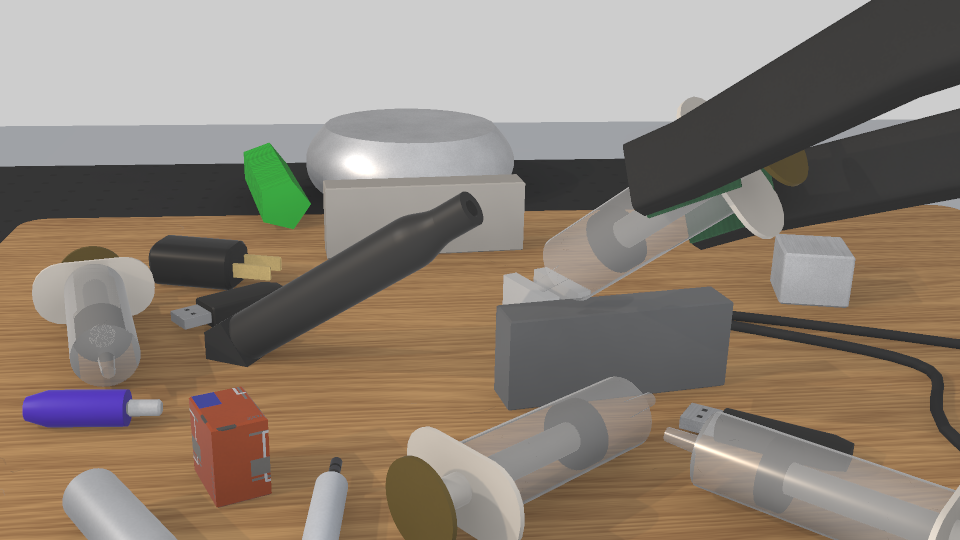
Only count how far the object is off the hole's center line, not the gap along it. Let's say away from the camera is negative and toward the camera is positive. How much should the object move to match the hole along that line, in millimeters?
+10.6 mm
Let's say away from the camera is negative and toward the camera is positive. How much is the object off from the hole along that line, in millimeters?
-10.6 mm
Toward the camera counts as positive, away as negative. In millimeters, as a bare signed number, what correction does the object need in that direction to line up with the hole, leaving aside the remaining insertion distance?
10.6
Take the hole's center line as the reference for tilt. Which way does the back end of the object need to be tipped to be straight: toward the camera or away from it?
The back end needs to be tipped away from the camera.
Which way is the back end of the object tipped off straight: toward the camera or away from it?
The back end is tipped toward the camera.
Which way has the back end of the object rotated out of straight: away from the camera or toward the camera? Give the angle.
Toward the camera, 13°
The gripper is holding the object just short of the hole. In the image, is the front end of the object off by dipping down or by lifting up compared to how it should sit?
down
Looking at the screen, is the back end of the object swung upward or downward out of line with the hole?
upward
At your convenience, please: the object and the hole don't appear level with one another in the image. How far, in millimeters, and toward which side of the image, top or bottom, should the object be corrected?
Toward the top, 34.0 mm
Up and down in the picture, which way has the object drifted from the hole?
Down
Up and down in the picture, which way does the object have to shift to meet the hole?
Up
